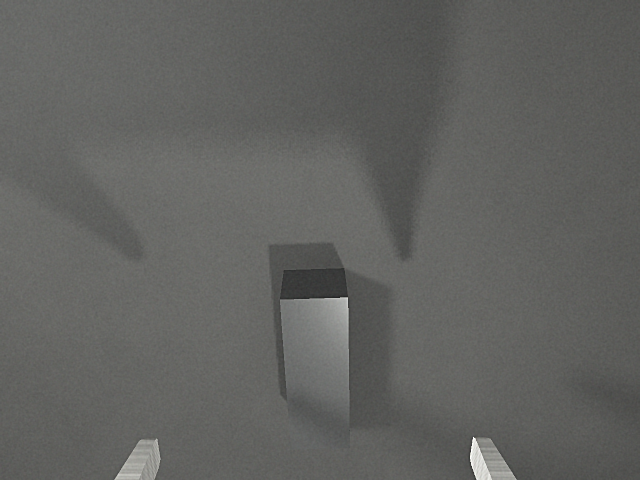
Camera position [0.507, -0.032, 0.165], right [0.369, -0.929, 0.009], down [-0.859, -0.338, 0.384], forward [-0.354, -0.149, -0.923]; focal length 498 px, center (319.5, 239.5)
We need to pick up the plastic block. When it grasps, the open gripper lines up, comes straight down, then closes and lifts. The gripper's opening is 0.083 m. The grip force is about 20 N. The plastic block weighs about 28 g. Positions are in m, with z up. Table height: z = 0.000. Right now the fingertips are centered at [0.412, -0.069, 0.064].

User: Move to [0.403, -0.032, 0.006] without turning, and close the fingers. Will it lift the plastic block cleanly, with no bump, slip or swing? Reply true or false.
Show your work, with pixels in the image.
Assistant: Open fingertips: [101, 317] and [327, 317]
Their height above the table: 0.006 m
Way in: a finger hits the plastic block at [328, 331].
Answer: false
